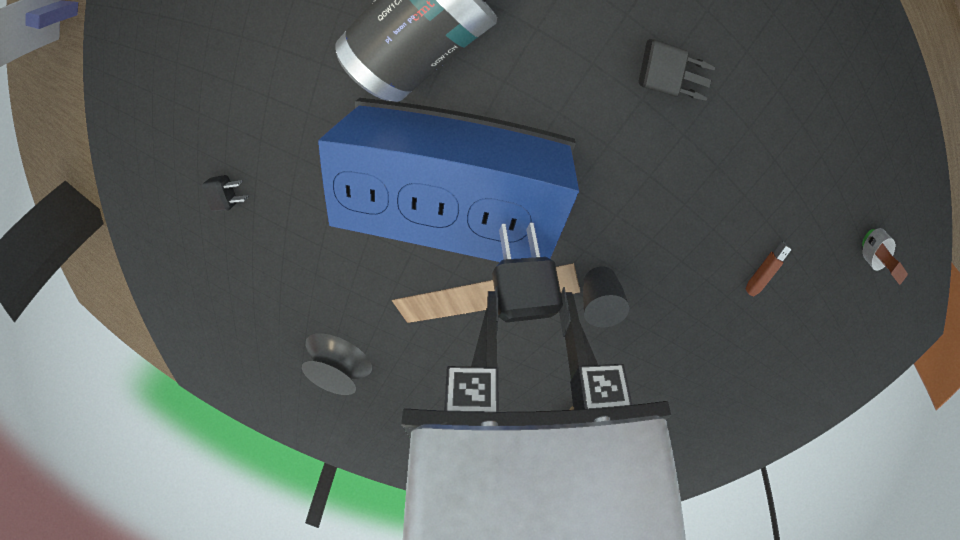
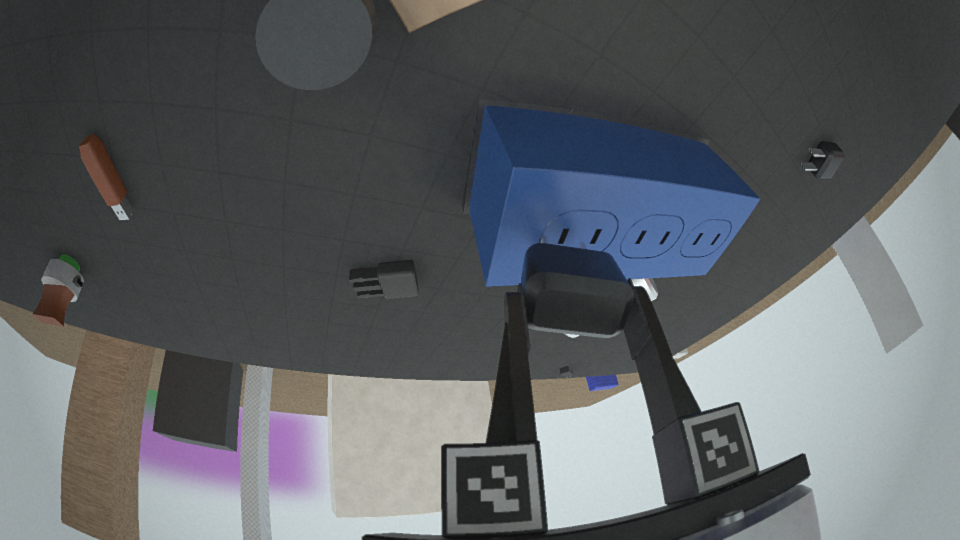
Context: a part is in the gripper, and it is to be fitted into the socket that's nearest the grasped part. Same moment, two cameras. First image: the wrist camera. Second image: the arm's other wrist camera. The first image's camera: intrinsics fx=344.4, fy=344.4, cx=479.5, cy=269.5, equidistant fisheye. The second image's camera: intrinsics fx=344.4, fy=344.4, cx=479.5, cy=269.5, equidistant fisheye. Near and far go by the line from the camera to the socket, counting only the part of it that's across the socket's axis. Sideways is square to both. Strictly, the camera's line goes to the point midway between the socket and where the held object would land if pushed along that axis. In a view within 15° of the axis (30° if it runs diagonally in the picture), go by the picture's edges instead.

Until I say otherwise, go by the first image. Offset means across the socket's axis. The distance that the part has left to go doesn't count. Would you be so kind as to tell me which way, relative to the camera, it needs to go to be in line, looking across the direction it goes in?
Away from the camera

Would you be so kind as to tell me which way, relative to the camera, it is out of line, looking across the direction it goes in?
Toward the camera

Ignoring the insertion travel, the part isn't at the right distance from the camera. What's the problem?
It's too close to the camera.

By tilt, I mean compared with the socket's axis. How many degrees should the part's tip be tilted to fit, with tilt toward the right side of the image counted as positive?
14.9°

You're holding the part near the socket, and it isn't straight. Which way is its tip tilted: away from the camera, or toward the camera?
toward

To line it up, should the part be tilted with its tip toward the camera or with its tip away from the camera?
Tilt it 25.6° with its tip away from the camera.

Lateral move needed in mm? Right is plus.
-7.8 mm

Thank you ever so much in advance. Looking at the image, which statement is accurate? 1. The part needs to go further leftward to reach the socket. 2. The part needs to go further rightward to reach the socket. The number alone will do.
1

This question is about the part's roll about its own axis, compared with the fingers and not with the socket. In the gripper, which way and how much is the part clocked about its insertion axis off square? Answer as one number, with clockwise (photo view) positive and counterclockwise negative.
7.0°

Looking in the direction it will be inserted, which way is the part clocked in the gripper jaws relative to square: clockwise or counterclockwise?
Clockwise
